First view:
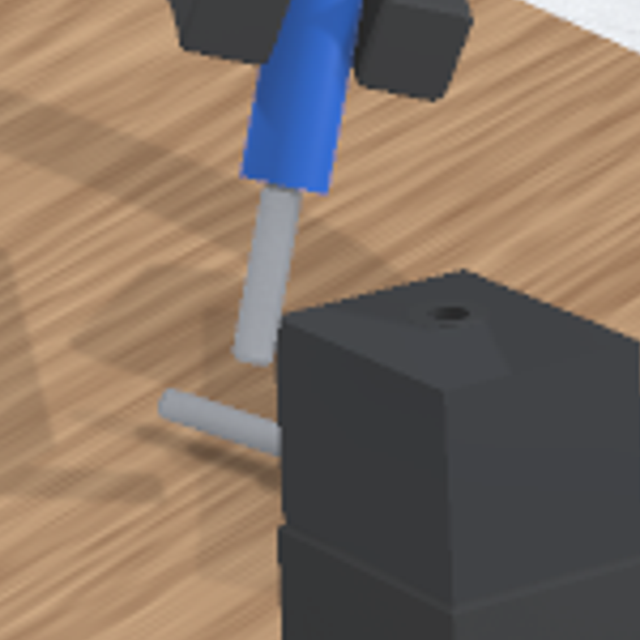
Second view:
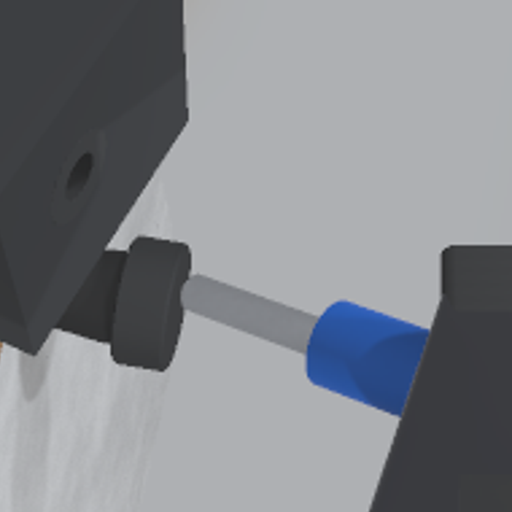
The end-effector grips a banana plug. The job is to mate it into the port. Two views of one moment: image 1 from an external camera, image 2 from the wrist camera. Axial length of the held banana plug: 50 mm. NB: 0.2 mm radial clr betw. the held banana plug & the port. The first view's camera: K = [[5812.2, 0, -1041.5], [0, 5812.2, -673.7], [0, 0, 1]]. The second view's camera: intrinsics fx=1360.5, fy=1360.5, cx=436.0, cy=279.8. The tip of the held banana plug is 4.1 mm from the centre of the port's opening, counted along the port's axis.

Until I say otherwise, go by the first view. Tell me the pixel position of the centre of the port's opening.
(448, 313)

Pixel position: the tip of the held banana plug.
(251, 363)

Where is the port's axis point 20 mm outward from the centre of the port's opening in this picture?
(440, 128)

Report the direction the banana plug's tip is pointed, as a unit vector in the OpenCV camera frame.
[-0.20, 0.98, -0.09]

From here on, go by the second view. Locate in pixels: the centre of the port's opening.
(78, 176)

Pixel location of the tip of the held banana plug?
(189, 290)

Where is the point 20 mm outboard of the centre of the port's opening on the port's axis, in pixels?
(303, 274)

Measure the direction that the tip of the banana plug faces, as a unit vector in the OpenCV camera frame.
[-0.86, -0.28, 0.43]

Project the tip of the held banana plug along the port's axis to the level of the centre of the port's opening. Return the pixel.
(153, 275)

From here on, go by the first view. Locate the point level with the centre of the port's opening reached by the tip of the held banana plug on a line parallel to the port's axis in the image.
(253, 402)

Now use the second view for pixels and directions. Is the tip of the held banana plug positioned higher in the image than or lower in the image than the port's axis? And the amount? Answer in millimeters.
Lower, 5 mm

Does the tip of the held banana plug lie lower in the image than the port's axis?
Yes

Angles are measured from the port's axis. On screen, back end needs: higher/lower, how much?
Lower, 3°

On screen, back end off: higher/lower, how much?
Higher, 3°

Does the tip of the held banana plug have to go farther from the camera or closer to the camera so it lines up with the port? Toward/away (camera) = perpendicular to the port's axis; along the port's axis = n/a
Closer

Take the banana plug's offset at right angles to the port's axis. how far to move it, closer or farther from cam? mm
closer, 32 mm

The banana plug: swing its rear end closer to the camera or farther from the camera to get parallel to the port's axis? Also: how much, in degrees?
Farther, 21°

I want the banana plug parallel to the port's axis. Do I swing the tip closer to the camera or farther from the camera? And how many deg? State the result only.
Closer, 21°

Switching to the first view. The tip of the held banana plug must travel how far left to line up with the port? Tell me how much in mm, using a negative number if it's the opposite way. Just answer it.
-20
